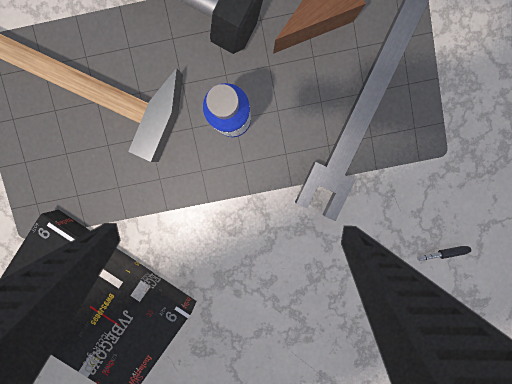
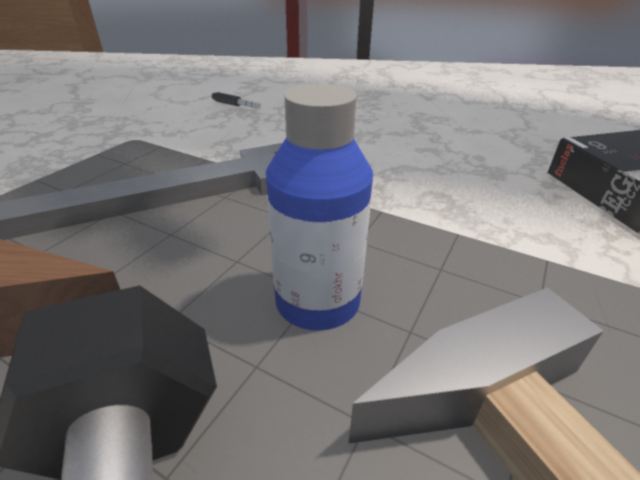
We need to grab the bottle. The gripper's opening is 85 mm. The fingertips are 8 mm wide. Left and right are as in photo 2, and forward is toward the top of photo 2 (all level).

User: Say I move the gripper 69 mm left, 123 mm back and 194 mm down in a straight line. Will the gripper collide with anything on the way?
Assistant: No.
